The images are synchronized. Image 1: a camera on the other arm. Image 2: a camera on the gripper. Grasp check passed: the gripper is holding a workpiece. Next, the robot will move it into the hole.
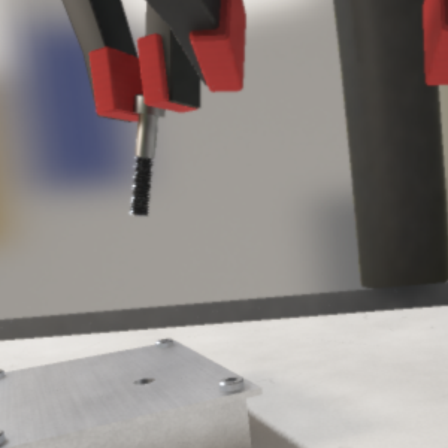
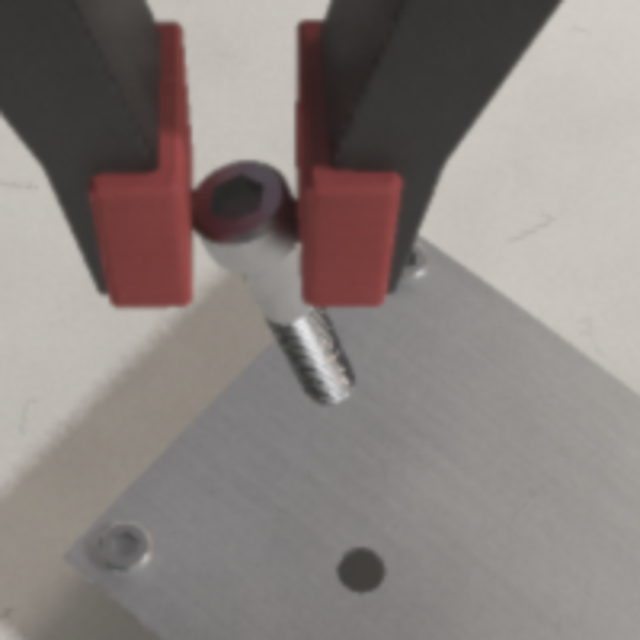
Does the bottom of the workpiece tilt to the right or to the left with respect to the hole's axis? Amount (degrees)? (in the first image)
12° left
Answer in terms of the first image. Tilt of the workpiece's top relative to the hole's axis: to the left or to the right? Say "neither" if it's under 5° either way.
right
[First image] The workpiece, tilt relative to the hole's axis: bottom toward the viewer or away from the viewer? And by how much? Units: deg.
10° away
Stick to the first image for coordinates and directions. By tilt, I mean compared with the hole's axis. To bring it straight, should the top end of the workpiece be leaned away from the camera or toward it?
Lean it 10 degrees away from the camera.
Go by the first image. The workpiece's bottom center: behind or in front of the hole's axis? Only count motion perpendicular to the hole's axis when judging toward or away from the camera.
in front
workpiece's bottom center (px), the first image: (139, 215)
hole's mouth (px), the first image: (144, 381)
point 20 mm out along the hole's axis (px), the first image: (134, 308)
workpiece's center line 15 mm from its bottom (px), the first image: (144, 155)
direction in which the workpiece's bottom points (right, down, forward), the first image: [-0.15, 0.96, 0.23]
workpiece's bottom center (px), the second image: (329, 382)
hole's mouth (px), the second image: (361, 569)
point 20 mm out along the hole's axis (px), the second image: (374, 502)
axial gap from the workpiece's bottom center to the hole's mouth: 44 mm
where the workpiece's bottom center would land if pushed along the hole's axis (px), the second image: (310, 559)
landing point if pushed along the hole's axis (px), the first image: (159, 383)
